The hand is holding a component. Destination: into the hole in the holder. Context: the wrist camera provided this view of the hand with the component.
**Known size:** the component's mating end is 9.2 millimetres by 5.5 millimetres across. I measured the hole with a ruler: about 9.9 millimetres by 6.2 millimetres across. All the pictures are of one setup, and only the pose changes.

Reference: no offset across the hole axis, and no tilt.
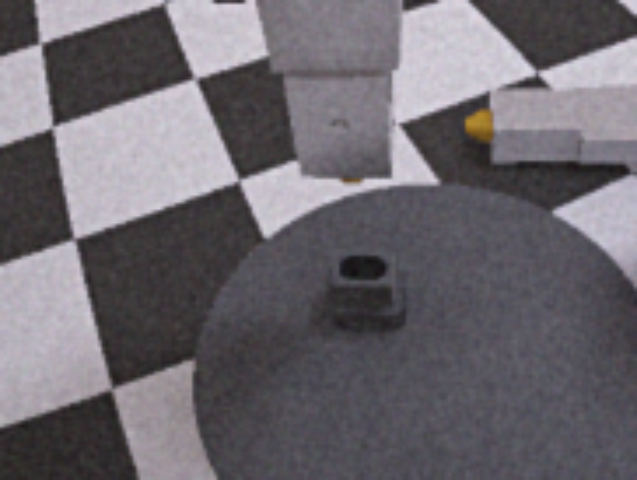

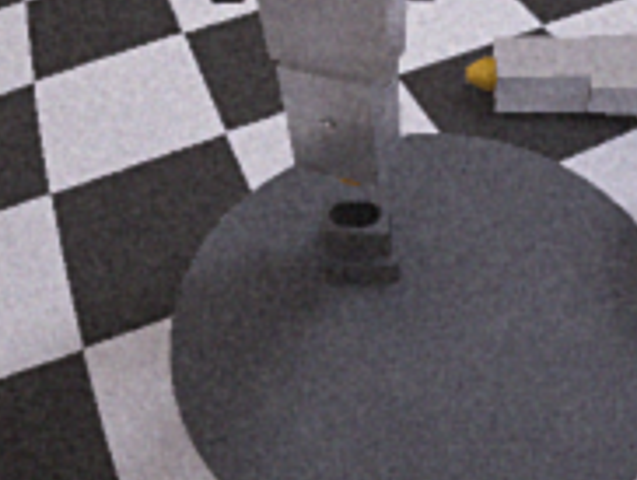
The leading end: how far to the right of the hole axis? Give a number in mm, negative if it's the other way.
0.0
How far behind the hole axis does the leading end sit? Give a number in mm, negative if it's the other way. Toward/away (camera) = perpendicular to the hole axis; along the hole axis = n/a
0.3
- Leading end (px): (351, 179)
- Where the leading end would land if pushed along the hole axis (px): (355, 212)

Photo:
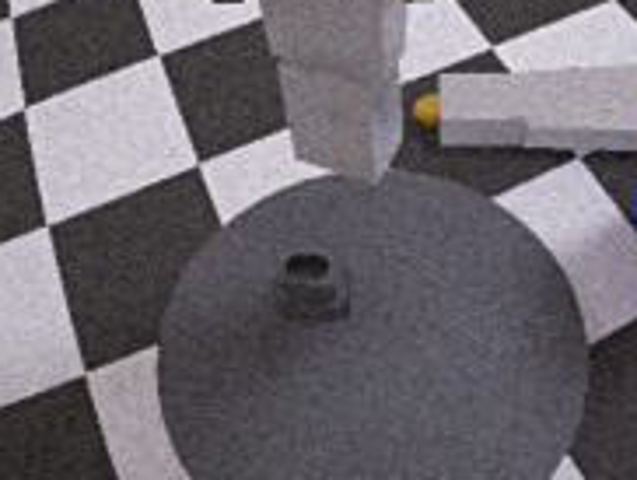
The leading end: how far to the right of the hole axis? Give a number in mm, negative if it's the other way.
13.1
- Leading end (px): (352, 174)
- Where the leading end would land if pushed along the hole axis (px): (367, 265)

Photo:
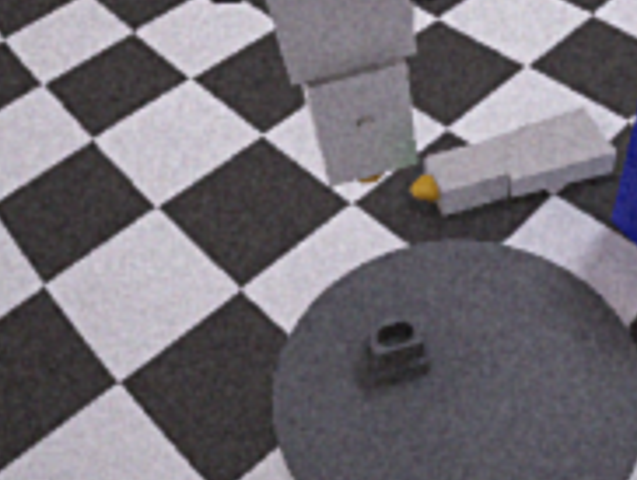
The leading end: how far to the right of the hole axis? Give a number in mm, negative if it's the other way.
-2.1
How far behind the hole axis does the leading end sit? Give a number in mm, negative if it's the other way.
-8.6
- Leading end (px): (370, 178)
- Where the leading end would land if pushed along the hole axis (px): (389, 363)

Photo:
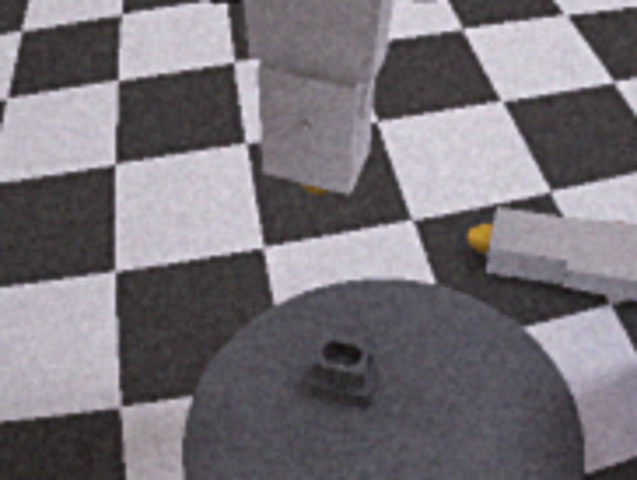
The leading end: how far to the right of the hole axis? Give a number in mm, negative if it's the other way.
-1.5
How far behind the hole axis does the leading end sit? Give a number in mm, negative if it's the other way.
-3.9
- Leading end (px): (317, 189)
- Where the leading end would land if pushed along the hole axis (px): (337, 367)

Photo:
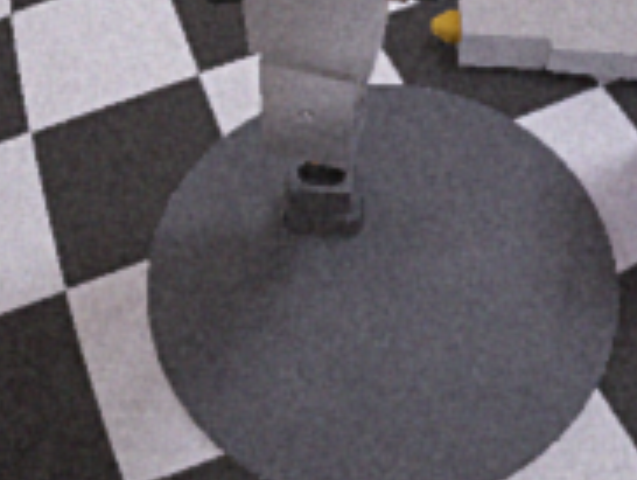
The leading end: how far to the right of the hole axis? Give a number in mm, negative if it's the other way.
-1.0
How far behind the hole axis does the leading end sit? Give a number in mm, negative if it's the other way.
-5.3
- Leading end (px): (314, 159)
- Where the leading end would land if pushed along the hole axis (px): (318, 195)

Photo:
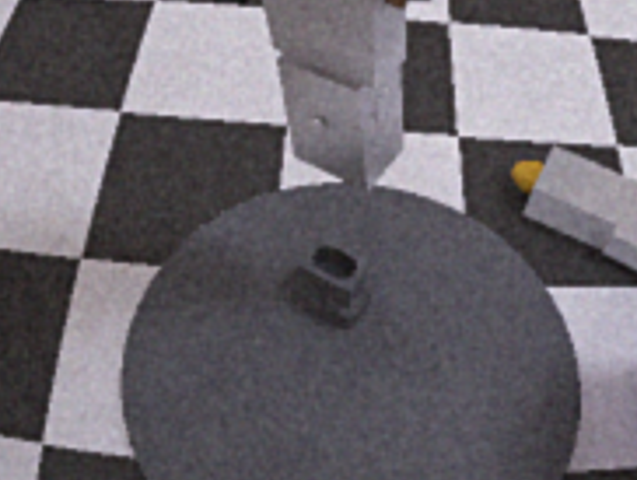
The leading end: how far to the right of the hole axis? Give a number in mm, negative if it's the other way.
1.9
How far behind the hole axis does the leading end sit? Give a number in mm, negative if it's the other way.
0.5
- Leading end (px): (352, 179)
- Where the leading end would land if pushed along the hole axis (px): (343, 261)

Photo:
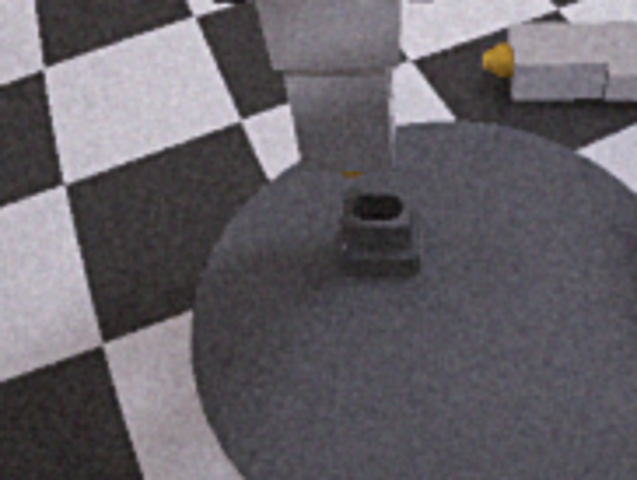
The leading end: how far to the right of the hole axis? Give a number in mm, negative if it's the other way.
-3.7
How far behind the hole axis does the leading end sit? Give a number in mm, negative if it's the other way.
2.3
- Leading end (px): (352, 171)
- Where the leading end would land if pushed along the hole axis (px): (356, 199)
